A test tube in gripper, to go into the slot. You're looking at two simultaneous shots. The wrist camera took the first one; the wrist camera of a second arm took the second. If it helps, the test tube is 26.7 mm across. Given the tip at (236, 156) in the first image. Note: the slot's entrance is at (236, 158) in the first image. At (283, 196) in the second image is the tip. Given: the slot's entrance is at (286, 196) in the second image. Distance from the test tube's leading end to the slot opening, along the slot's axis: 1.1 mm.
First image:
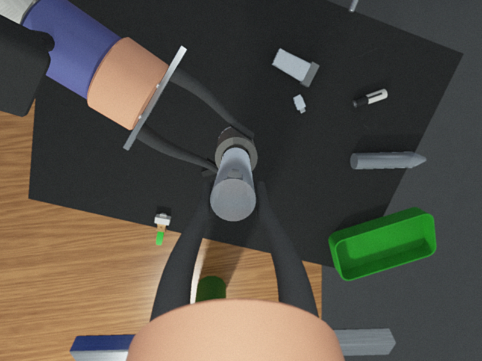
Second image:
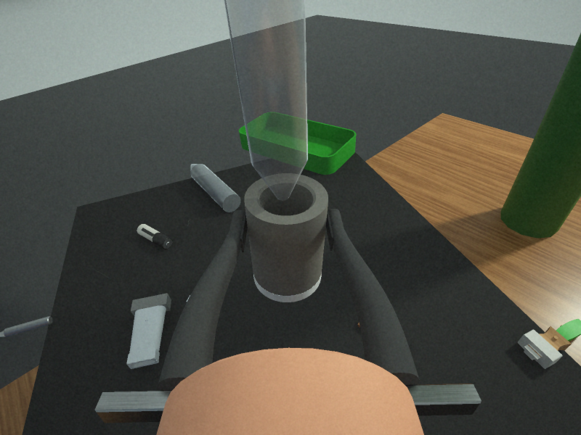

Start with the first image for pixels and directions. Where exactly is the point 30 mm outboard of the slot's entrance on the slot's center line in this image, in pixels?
(236, 167)
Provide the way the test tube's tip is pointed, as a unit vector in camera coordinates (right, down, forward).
[0.00, -0.29, 0.96]
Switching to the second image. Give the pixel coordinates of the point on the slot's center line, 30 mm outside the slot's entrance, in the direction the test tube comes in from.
(285, 145)
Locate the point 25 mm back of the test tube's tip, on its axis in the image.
(279, 156)
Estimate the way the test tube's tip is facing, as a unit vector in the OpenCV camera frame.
[0.05, 0.70, 0.71]
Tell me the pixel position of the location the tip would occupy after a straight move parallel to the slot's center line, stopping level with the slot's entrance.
(283, 198)
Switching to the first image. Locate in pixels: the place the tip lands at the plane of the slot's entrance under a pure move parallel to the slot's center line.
(236, 156)
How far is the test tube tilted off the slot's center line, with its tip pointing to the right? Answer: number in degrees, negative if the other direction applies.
+1
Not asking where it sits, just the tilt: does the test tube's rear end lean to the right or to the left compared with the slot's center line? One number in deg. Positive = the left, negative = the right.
+1
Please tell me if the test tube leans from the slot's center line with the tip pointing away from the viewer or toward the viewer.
Away
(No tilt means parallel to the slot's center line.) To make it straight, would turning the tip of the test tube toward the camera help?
Yes
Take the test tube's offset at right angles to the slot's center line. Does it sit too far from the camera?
No.
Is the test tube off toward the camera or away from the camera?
toward the camera
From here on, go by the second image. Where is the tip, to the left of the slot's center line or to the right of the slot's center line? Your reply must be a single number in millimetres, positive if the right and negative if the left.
-1.7
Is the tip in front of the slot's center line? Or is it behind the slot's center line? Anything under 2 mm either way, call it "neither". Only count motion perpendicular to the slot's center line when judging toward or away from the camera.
neither
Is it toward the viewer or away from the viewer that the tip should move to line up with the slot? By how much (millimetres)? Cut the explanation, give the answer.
1.3 mm away
